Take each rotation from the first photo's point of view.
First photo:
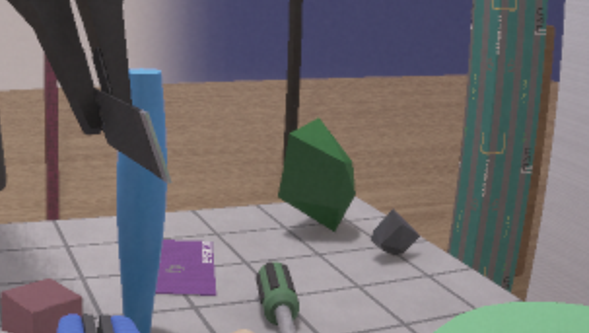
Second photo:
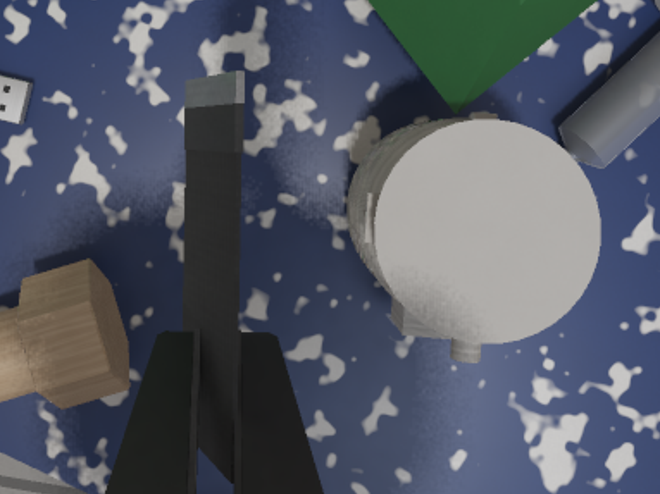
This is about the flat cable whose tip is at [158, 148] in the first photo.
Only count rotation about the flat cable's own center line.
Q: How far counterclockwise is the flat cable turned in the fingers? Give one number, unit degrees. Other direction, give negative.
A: 18

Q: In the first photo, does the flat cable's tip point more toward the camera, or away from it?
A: toward

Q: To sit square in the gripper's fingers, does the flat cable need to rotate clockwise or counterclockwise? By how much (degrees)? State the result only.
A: clockwise, 18°
